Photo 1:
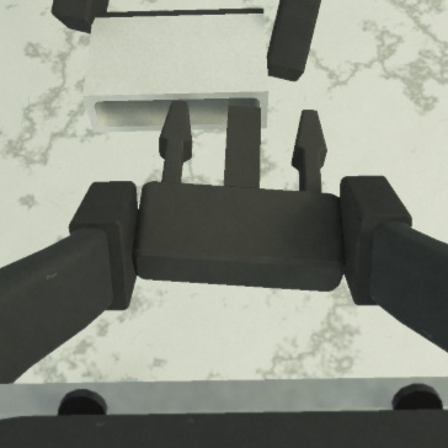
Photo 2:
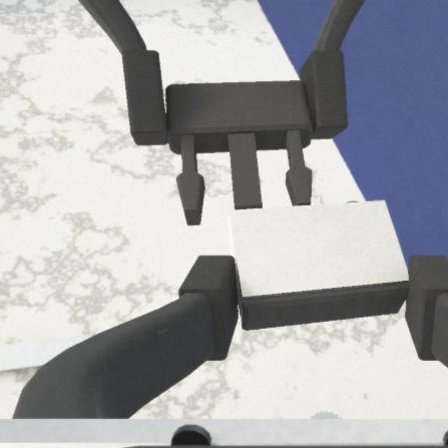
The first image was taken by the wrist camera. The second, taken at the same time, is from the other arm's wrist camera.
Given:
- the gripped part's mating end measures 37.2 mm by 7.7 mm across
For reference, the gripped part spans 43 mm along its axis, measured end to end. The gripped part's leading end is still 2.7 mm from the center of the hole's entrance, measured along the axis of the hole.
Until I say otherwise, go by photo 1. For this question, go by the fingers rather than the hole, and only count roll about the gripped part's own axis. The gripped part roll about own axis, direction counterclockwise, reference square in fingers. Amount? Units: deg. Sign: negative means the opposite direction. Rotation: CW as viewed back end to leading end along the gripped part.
-4.4

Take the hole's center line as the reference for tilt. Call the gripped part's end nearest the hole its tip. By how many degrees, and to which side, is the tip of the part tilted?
3.3° to the right

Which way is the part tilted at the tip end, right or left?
Right

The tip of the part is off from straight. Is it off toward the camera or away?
away
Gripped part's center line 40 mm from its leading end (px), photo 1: (238, 260)
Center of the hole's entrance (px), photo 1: (177, 112)
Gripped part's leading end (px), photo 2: (248, 214)
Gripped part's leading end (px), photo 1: (243, 117)
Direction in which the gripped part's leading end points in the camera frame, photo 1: [0.05, -0.81, 0.59]

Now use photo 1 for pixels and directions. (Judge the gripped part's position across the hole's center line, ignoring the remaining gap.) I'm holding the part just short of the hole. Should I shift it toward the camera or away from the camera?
I should shift it away from the camera.
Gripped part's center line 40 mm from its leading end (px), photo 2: (237, 101)

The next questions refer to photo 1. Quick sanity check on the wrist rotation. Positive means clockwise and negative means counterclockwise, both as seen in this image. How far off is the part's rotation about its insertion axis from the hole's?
4.3°

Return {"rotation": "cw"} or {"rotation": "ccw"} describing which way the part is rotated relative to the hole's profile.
{"rotation": "cw"}
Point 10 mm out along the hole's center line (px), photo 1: (176, 146)
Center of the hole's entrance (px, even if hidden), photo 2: (306, 220)
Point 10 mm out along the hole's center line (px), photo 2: (299, 192)
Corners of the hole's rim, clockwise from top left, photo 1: (92, 101), (259, 97), (259, 123), (99, 127)
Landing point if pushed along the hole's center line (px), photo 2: (250, 222)
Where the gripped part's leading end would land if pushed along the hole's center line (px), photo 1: (243, 108)
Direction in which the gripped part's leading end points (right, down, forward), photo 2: [0.13, 0.91, -0.40]
